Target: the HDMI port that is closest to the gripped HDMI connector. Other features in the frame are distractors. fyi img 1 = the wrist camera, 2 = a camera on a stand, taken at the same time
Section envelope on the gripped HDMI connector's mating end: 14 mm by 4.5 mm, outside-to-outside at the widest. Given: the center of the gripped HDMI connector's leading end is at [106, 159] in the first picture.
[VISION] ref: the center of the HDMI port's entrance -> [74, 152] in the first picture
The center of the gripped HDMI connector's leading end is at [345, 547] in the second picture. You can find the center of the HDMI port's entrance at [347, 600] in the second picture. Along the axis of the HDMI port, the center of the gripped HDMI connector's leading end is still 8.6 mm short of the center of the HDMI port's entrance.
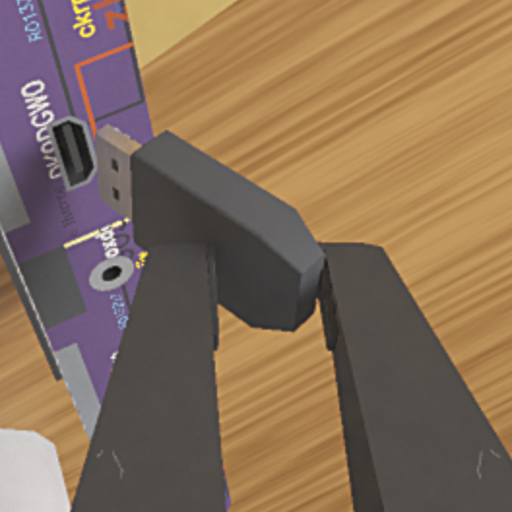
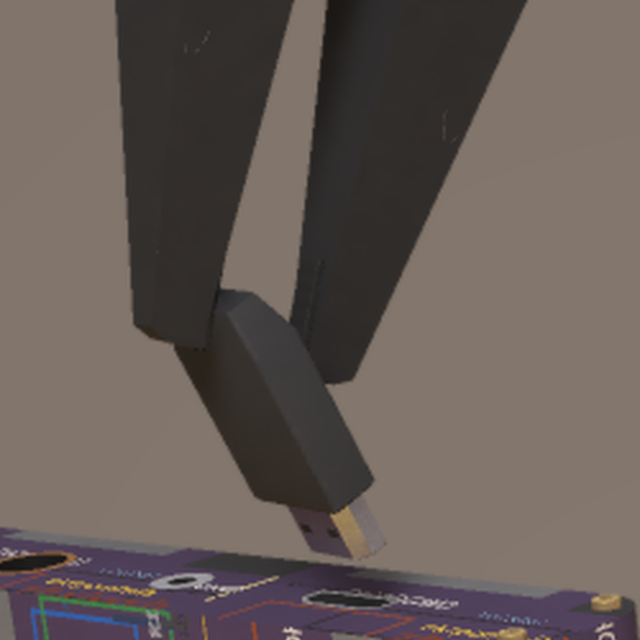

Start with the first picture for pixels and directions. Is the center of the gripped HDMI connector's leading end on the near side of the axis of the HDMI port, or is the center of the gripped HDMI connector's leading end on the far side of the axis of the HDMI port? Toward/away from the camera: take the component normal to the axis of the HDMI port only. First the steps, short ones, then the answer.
The first picture: tip at [106, 159], HDMI port at [74, 152]
The second picture: tip at [345, 547], HDMI port at [347, 600]
Let g be the gap along the axis, d the offset away from the first picture's camera, and s the offset to the right in the first picture
s ≈ 3.9 mm
In the first picture it looks 3.2 mm out along the axis: 0.7 g + 0.71 d - 0.01 s = 3.2
In the second picture it looks 7.1 mm out along the axis: 0.97 g + 0.14 d - 0.18 s = 7.1
Solving: g = 8.6 mm, d = -3.9 mm
Answer: Near side
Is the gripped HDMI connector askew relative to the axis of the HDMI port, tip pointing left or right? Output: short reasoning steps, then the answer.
Tip at [106, 159]
30 mm back along its center line: [257, 260]
If it were straight, that would be at [186, 300]
The difference has a component of 83.8 px right
At about 7.37 px/mm, that's 83.8 / 7.37 = 11.4 mm
Its tail end leans asin(11.4 / 30) = 22° that way, so its tip points left
Answer: Left
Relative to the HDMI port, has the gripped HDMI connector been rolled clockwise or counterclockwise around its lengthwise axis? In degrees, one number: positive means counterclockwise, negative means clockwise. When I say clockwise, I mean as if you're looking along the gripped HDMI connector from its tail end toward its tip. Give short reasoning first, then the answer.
Across its tip, its midline runs from [95, 166] to [116, 152]
Matched to the HDMI port, that would run from [96, 167] to [116, 150]
So it's rolled about 9° clockwise
Answer: -9
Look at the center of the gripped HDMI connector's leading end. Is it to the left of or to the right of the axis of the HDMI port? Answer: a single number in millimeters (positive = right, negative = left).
3.9
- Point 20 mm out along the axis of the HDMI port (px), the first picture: [119, 235]
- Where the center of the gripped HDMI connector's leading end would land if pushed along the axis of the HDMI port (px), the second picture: [353, 609]
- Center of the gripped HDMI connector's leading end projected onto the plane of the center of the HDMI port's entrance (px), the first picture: [87, 125]
